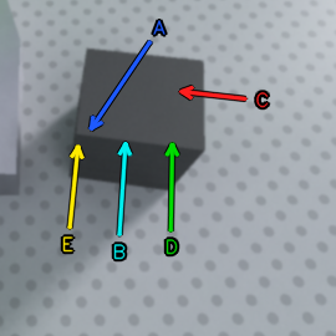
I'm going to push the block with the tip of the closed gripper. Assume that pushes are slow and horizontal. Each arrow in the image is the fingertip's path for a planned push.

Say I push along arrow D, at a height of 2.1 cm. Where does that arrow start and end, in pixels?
From (170, 230) to (172, 144)

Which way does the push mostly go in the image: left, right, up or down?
up

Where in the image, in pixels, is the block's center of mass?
(130, 123)

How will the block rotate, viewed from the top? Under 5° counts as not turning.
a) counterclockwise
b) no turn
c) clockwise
a
